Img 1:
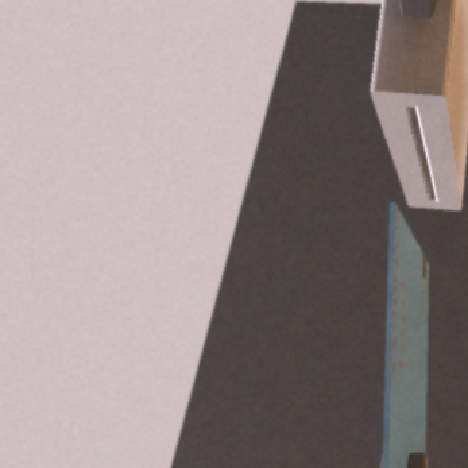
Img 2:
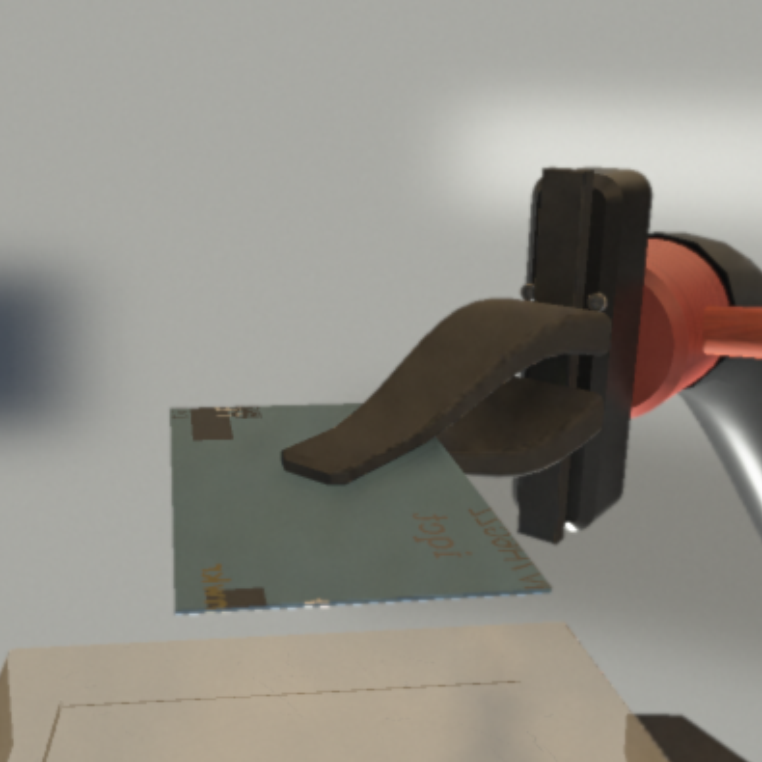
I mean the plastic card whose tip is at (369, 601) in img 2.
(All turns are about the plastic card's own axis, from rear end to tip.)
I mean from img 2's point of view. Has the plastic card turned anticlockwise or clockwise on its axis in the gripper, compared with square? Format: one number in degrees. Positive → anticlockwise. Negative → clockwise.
-1
